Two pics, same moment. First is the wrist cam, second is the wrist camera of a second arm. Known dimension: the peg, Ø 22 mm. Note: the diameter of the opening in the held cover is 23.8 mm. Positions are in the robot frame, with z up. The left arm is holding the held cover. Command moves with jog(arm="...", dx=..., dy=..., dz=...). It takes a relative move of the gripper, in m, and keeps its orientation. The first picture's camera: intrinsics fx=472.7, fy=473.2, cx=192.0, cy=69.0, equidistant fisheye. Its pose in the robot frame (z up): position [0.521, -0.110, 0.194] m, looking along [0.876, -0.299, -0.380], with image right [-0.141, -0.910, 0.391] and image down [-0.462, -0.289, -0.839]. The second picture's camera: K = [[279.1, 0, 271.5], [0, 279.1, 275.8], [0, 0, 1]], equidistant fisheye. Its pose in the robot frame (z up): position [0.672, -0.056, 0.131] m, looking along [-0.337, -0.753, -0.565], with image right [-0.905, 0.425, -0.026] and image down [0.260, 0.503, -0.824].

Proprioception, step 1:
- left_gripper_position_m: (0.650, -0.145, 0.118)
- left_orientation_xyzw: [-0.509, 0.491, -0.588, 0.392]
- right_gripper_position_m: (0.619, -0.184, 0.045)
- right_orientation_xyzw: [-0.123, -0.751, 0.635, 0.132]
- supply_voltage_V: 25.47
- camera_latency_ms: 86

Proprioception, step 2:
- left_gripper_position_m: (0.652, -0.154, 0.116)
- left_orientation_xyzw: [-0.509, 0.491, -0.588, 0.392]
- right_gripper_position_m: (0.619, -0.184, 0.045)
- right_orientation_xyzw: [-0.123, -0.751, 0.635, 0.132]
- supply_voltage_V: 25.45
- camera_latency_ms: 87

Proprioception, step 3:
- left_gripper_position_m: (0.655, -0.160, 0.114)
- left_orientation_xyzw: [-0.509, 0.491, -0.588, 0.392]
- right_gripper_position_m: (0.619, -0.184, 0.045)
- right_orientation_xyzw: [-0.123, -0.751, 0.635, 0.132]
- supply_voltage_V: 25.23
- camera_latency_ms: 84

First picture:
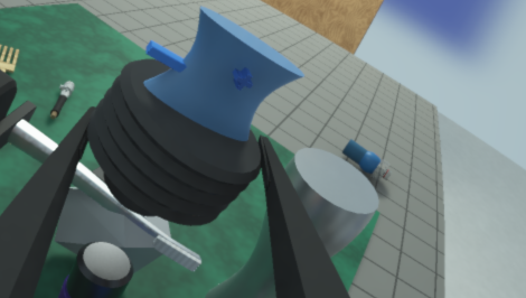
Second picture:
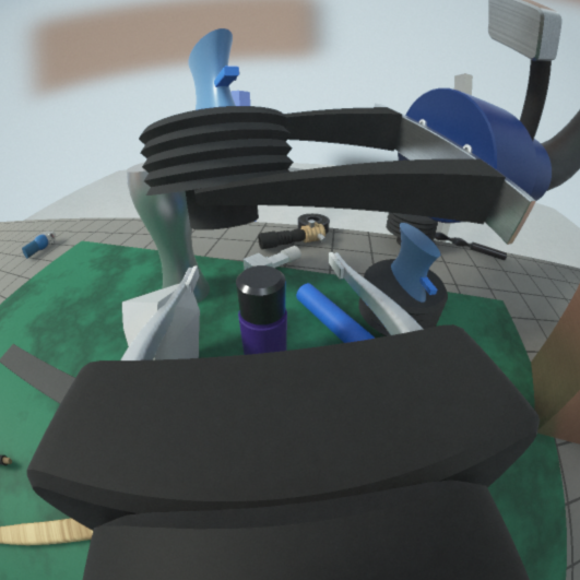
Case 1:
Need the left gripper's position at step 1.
(0.650, -0.145, 0.118)

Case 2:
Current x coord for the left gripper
0.655 m

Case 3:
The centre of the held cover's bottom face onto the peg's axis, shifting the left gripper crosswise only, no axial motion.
jog(arm="left", dx=-0.012, dy=0.002, dz=0.000)
